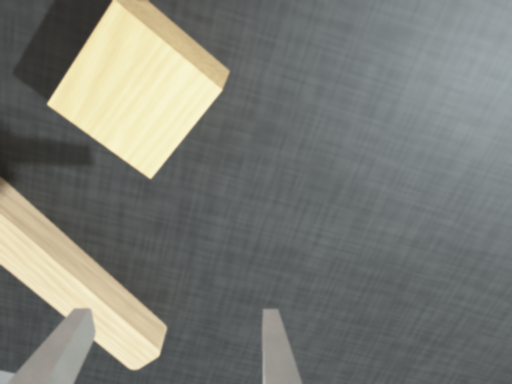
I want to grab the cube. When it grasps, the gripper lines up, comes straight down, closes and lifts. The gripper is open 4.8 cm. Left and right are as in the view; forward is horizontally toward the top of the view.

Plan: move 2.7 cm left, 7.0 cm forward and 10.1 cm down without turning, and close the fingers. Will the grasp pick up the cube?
No.

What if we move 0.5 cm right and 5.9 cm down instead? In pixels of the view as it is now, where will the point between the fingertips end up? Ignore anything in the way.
(214, 220)

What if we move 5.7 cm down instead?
(202, 223)

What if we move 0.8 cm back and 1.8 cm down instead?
(189, 300)

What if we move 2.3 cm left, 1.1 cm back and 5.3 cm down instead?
(146, 249)

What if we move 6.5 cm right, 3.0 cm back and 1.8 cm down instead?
(376, 349)

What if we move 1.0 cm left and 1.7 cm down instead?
(157, 283)
